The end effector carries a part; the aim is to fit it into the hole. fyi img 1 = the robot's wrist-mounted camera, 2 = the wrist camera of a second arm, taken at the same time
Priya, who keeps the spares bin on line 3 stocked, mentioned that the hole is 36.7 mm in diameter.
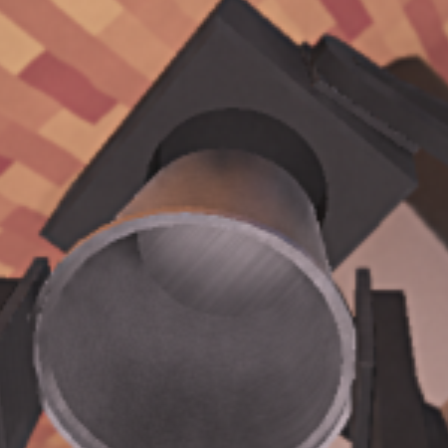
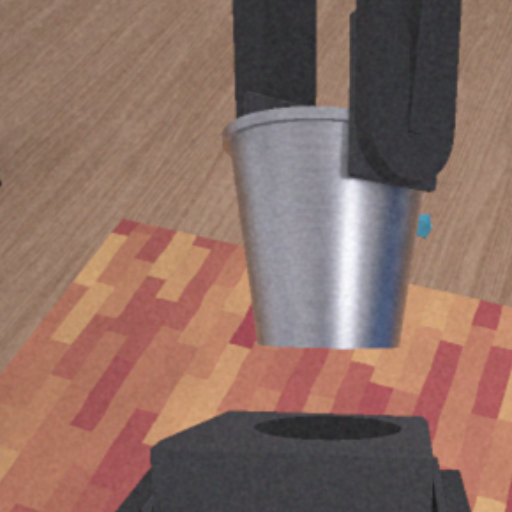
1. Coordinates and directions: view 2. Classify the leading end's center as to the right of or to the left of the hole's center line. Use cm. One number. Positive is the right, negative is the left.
0.0
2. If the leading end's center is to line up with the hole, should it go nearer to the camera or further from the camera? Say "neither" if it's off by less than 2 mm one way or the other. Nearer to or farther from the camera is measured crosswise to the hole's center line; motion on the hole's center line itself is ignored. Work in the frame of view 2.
neither
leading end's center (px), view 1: (226, 237)
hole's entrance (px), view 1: (236, 196)
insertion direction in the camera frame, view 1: [0.01, -0.44, 0.90]
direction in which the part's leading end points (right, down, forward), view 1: [0.01, -0.44, 0.90]
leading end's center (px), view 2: (329, 345)
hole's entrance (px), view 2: (328, 426)
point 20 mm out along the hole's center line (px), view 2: (329, 344)
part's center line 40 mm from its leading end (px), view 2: (330, 167)
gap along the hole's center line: 2.0 cm
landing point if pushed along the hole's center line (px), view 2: (328, 426)
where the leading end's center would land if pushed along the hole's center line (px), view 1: (236, 196)
